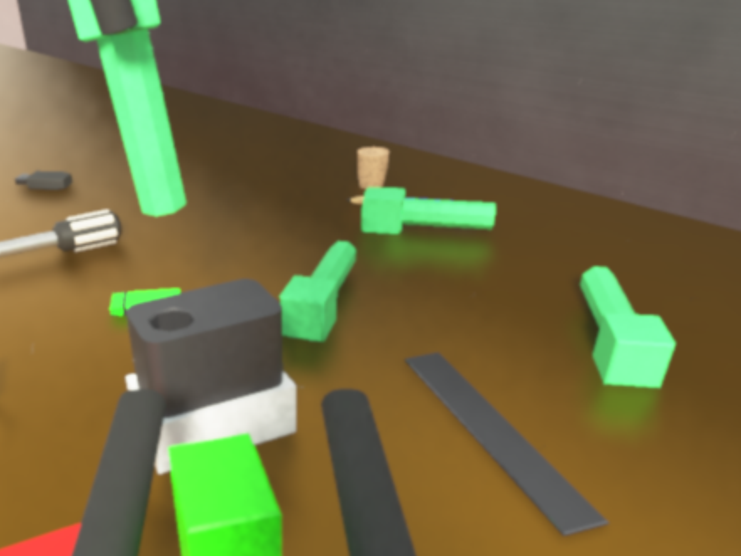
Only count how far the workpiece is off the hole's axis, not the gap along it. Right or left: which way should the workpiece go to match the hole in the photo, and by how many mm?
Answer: Left, 1.5 mm
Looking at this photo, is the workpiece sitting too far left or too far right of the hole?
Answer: It's sitting too far right.
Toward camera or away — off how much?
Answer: 3.7 mm away from the camera.
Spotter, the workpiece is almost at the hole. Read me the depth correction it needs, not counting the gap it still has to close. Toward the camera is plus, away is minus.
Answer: +3.7 mm
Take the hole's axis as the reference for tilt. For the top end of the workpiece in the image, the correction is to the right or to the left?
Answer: right
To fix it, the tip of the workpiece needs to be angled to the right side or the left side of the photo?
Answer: It needs to be angled to the left side.
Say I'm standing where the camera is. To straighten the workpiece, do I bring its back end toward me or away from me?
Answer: Away
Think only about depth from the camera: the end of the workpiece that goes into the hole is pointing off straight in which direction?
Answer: Away from the camera
